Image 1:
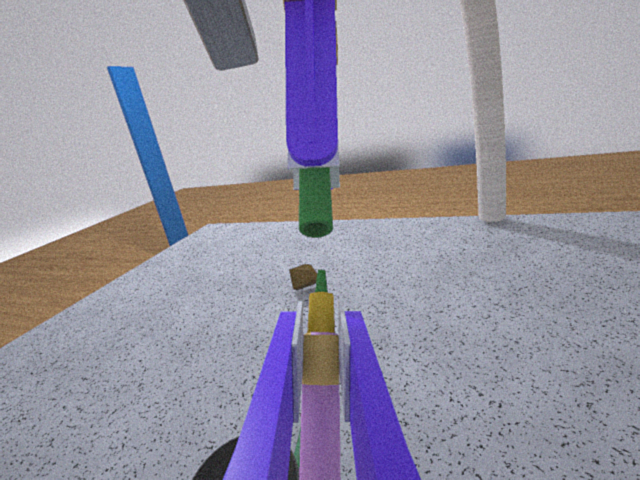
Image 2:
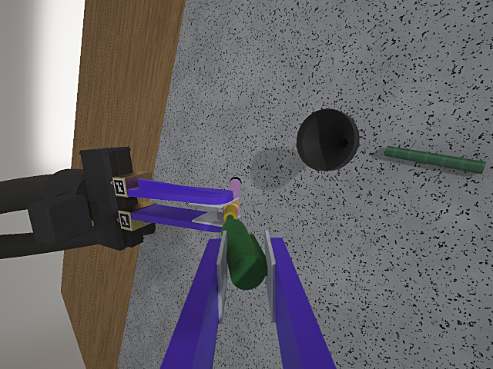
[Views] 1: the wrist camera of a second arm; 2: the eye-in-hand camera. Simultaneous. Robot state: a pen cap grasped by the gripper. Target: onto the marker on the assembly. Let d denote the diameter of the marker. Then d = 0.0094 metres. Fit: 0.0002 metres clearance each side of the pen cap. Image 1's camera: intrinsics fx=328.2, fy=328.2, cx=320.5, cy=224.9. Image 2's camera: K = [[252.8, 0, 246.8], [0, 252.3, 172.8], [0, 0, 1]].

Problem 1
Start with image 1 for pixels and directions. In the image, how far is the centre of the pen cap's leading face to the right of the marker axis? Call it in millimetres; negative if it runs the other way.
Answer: -2.3
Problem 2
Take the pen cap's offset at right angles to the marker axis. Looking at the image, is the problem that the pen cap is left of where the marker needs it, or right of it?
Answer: It's left of it.
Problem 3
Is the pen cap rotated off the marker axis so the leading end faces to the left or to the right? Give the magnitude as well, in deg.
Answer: right, 2°
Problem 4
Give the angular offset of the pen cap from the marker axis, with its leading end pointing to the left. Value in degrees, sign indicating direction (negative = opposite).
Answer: -2
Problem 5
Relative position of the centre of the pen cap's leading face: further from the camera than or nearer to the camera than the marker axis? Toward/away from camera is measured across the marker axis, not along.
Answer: further
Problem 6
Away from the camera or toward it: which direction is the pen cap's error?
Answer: Away from the camera.
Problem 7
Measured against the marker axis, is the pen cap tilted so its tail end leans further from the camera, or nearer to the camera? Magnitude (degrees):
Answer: further, 10°
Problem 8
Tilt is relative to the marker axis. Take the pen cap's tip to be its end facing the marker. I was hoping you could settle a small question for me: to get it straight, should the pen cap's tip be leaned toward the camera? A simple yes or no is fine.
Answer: No
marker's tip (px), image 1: (321, 270)
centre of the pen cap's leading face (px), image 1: (316, 229)
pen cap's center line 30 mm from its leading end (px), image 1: (314, 170)
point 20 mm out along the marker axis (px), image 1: (322, 218)
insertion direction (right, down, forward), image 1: [-0.01, 0.92, -0.39]
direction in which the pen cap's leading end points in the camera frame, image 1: [0.03, 0.84, -0.54]
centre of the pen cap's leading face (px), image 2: (233, 231)
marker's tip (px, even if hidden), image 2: (229, 223)
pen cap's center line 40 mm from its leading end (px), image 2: (246, 268)
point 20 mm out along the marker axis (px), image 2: (227, 238)
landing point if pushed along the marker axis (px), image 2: (234, 219)
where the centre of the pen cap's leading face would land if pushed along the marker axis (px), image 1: (315, 272)
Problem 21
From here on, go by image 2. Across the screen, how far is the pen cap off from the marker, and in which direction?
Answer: 2.7 mm to the right
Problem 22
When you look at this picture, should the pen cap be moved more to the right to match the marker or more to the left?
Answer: left
